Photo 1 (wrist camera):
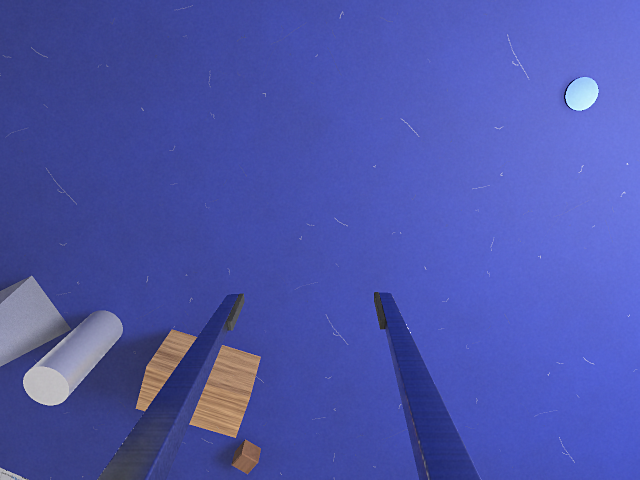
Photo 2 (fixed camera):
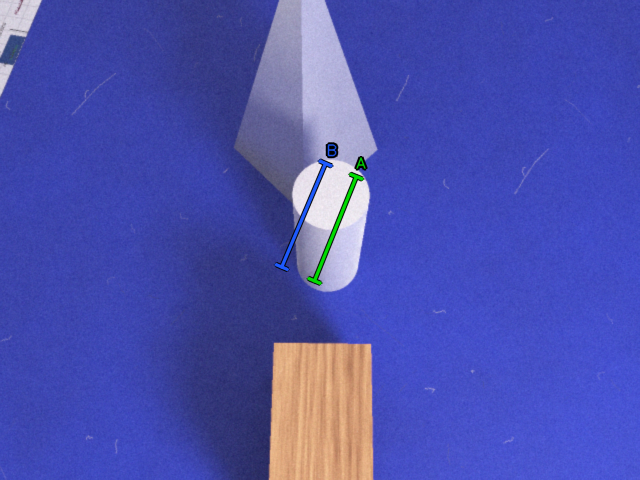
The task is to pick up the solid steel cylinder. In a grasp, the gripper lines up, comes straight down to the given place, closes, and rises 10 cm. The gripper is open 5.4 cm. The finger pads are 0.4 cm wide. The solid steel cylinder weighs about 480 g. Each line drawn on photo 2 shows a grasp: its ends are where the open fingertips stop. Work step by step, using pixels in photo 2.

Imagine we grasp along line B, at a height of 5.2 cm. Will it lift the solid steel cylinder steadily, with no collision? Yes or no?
Open fingertips: (281, 267) and (325, 163)
Way in: clear.
The fingers overlap it by 2.9 cm from their tips.
They meet a corner or a slope.
That's too steep for friction to hold.
Answer: No
